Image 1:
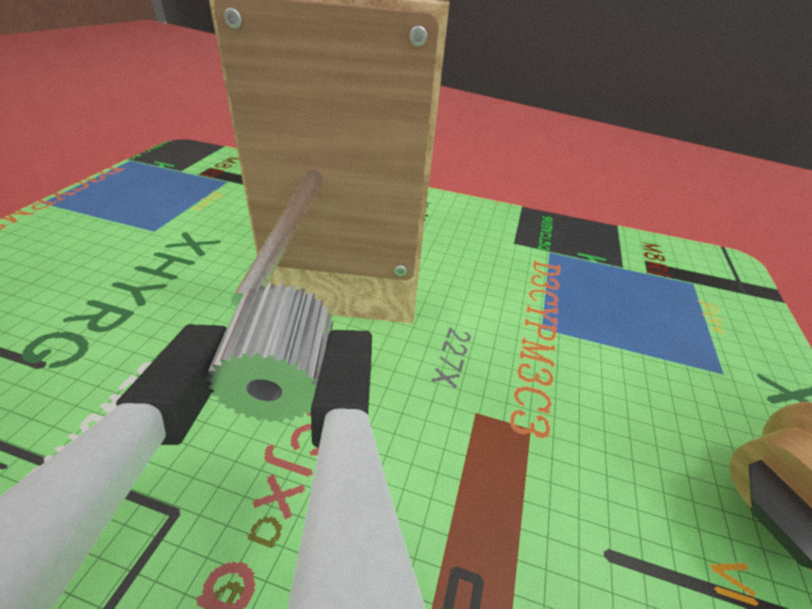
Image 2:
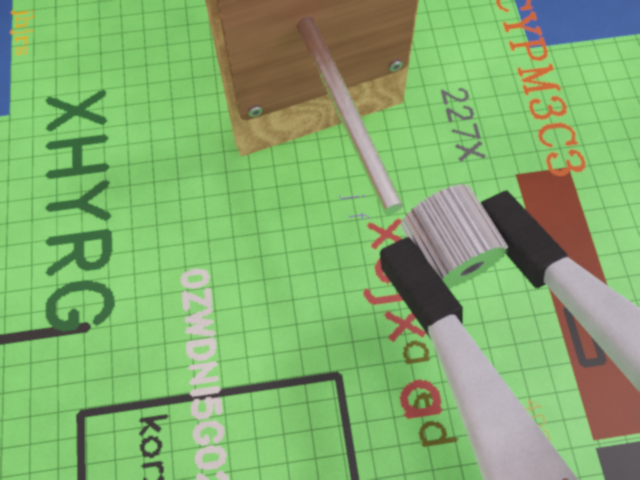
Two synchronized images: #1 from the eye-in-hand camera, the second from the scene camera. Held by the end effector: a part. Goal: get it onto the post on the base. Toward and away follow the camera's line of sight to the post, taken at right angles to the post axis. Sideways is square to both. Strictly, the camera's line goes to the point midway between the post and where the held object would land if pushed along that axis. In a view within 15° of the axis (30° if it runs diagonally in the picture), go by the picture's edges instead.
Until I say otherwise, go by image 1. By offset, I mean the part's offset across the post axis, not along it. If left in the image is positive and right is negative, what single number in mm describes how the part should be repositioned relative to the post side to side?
+10.2 mm
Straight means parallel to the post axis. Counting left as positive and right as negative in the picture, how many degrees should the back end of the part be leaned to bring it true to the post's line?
5°
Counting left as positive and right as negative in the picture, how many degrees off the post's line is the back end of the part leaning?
-5°
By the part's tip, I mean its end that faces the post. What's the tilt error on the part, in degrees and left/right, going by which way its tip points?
5° left
